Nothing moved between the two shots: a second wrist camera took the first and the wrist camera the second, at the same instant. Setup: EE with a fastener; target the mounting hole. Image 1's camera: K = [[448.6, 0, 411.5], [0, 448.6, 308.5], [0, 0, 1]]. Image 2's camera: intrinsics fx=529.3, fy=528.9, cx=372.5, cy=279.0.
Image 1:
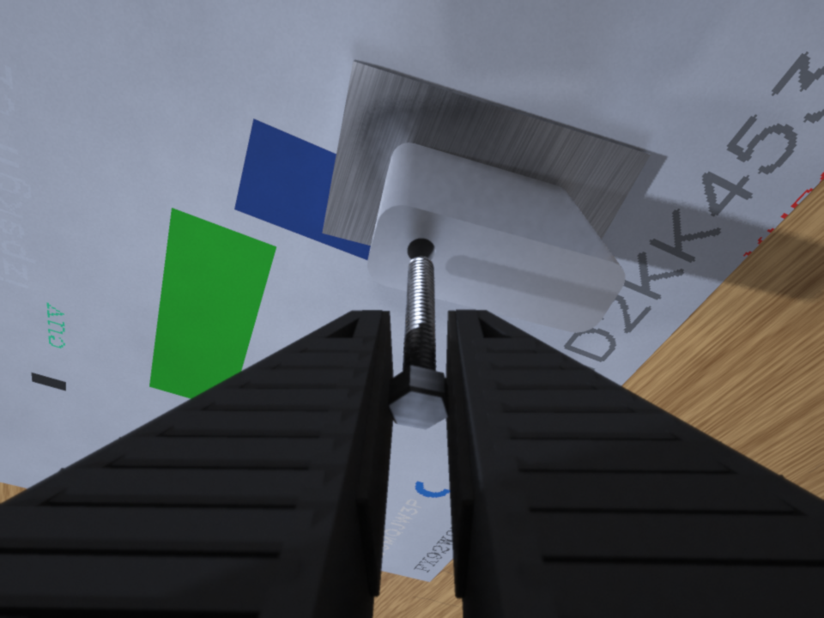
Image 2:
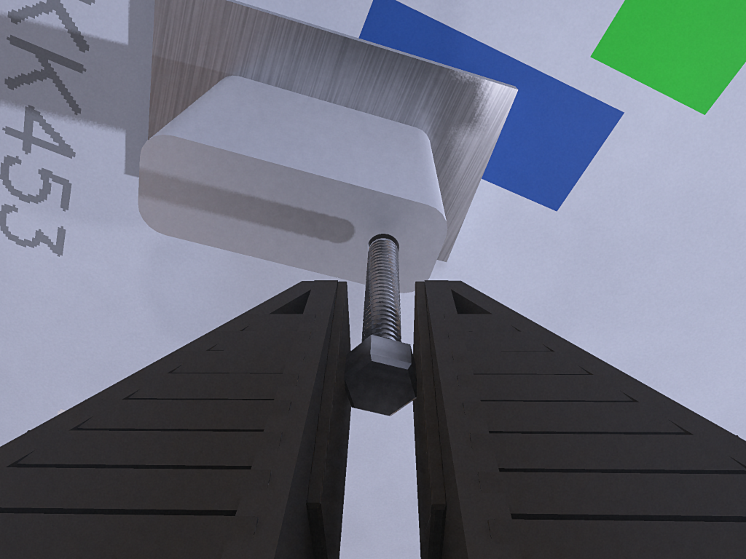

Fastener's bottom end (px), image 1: (421, 266)
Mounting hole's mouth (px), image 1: (421, 250)
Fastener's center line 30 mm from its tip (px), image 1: (419, 387)
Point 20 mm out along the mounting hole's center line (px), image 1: (420, 310)
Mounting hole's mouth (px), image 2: (383, 247)
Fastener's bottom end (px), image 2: (383, 251)
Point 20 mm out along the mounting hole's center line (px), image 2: (382, 317)
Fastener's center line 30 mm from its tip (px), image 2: (381, 365)
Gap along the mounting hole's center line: 3.7 mm
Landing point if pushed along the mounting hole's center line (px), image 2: (383, 240)
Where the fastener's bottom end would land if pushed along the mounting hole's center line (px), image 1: (421, 257)

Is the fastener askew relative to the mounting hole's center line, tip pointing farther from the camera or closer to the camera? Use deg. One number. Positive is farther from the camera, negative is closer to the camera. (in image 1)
-4

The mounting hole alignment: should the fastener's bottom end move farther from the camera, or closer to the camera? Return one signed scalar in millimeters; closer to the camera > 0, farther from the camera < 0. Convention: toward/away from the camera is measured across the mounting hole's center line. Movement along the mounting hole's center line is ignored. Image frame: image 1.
1.4

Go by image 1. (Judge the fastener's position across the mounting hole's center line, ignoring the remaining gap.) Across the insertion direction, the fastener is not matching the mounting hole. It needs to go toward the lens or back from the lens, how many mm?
Toward the lens, 1.4 mm.

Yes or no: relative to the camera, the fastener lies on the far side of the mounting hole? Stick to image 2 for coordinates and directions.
No

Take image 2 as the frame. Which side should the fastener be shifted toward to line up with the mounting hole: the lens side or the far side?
the far side

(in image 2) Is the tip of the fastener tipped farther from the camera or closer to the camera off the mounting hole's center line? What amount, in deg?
Farther, 4°

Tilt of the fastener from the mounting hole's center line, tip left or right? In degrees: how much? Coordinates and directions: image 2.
0°
